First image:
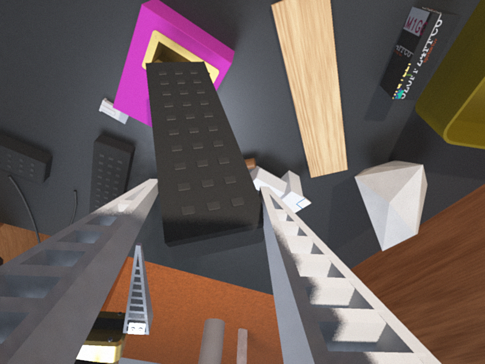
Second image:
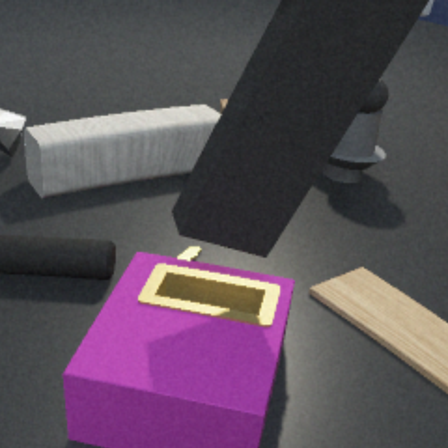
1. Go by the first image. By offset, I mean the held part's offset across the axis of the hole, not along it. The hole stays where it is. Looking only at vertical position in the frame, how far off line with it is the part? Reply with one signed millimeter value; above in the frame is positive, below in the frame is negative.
+5.3 mm

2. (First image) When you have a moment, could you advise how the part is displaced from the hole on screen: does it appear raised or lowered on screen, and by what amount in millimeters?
Raised, 5.3 mm

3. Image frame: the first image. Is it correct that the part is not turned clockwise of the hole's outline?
Yes

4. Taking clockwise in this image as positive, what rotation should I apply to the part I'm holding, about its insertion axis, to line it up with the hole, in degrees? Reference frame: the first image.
+26°

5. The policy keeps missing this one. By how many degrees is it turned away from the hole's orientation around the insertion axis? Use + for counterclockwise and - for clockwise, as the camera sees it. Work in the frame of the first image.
26°

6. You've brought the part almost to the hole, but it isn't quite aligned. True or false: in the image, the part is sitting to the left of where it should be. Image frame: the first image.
False

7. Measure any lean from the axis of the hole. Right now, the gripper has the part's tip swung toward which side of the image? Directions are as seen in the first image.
Left

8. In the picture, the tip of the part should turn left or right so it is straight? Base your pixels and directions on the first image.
right

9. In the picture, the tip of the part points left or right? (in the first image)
left

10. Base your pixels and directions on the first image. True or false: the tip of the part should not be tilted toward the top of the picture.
True

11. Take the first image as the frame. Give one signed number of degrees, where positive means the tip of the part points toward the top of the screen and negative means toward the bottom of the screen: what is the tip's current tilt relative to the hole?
9
